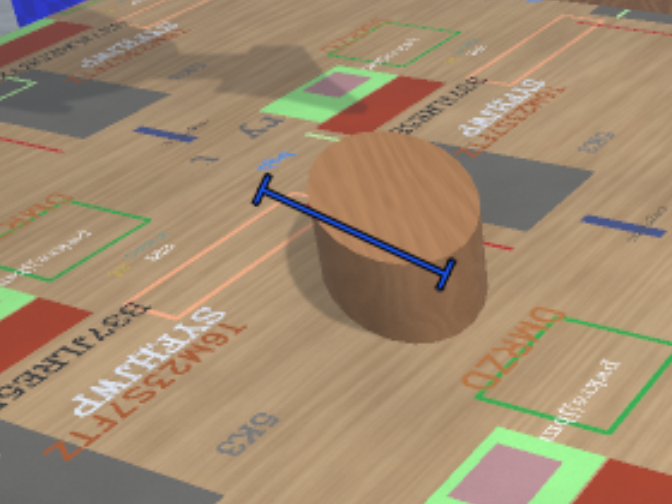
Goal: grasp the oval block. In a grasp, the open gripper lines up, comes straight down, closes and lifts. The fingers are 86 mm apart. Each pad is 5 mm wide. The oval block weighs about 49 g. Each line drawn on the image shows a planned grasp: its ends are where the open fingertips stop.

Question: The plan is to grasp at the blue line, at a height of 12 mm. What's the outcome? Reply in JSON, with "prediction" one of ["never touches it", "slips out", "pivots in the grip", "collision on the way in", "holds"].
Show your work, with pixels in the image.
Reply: Open fingertips: (262, 189) and (445, 274)
Way in: a finger hits the oval block at (439, 241).
Answer: {"prediction": "collision on the way in"}
